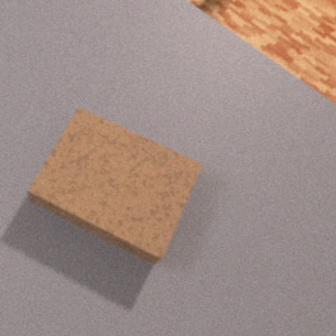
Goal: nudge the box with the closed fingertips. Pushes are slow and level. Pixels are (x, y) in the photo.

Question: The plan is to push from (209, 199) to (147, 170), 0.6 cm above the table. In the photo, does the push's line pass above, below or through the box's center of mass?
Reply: Above it

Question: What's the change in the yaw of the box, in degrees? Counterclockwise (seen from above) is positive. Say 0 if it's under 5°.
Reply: 18
